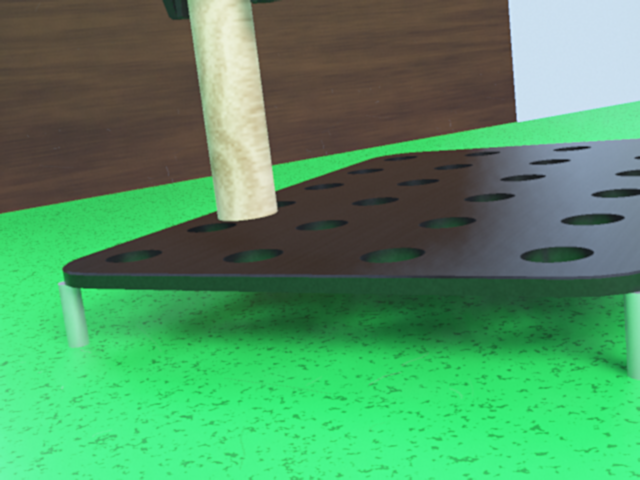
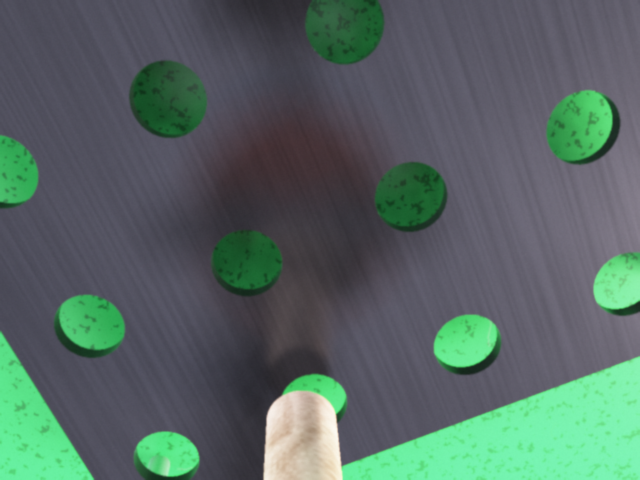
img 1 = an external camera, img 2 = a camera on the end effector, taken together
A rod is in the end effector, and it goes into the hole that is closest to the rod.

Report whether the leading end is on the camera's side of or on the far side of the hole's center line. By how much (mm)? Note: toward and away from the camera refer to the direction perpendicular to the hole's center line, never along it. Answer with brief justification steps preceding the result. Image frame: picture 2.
Picture 2: leading end at (301, 420), hole at (314, 403)
Picture 1: leading end at (247, 214), hole at (253, 255)
Let g be the gap along the axis, d the offset away from picture 2's camera, and s the offset to the right in picture 2
s ≈ -2.6 mm
In picture 2 it looks 3.0 mm out along the axis: 0.53 g + 0.85 d + 0.01 s = 3.0
In picture 1 it looks 9.2 mm out along the axis: 0.98 g - 0.12 d - 0.15 s = 9.2
Solving: g = 8.8 mm, d = -1.9 mm
Answer: 1.9 mm to the camera's side

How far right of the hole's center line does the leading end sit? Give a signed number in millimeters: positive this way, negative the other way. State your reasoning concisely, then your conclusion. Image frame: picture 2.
Leading end at (301, 420), hole at (314, 403)
Gap along the axis ≈ 8.8 mm
Pushed straight in, it lands at (300, 396)
Its miss has a component of 12.9 px left
Scale that way ≈ 4.9 px/mm
Offset = 12.9 / 4.9 = 2.6 mm
Answer: -2.6

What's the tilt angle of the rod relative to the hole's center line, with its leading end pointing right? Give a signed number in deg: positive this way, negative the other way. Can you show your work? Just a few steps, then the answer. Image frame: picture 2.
Leading end at (301, 420)
10 mm back along its center line: (302, 452)
If it were straight, that would be at (302, 452)
The difference has a component of 0.0 px left
At about 5.59 px/mm, that's 0.0 / 5.59 = 0.0 mm
Its rear end leans asin(0.0 / 10) = 0° that way
Answer: 0

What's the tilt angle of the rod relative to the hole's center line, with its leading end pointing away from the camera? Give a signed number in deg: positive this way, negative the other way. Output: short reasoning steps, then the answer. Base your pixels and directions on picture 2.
If it were straight, the rod would be seen about 33° from end-on
It's seen about 34° from end-on
Its rear end leans 34 - 33 = 1° away from the camera, so its leading end points towards the camera
Answer: -1
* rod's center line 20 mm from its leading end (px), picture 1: (235, 124)
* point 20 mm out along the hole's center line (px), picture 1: (241, 165)
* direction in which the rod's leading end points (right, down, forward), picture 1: [0.12, 0.97, 0.19]
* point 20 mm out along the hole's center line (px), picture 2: (317, 464)
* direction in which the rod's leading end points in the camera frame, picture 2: [-0.04, -0.33, 0.94]
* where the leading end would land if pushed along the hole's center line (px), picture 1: (252, 252)
